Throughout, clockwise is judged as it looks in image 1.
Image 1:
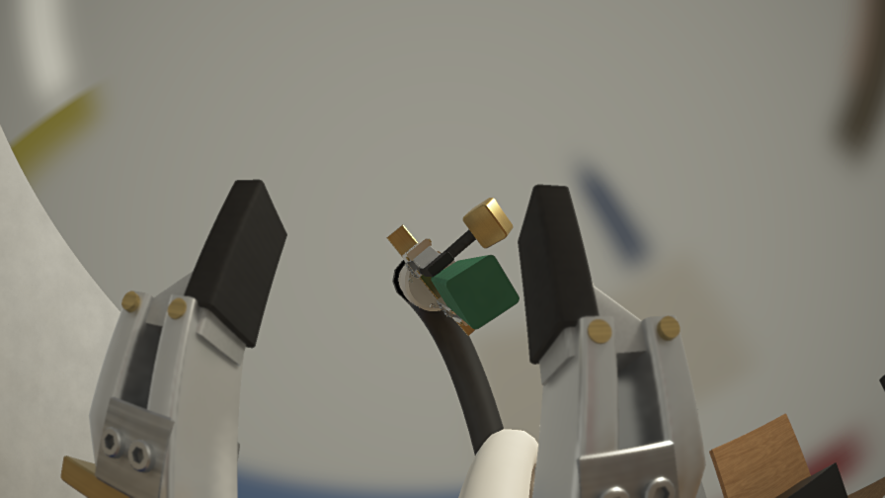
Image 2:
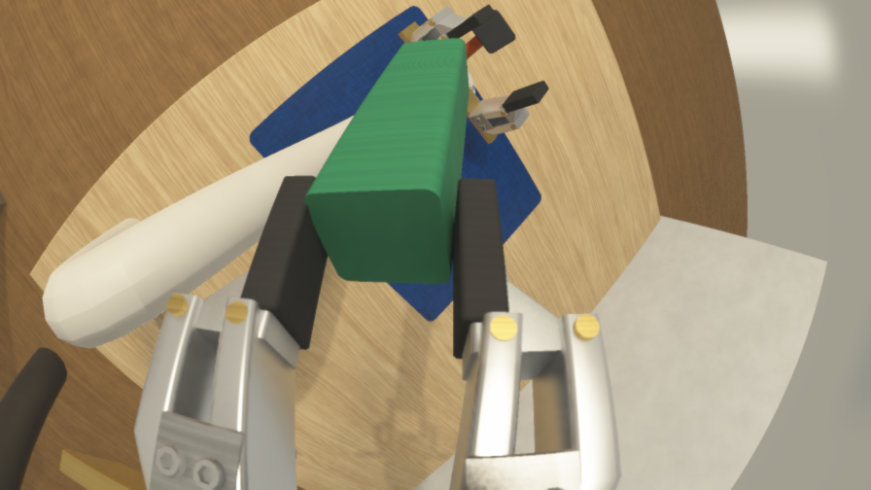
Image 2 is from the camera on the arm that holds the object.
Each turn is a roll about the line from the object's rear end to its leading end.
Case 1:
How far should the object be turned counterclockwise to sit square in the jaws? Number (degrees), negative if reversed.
8
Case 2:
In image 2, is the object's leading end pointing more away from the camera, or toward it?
away
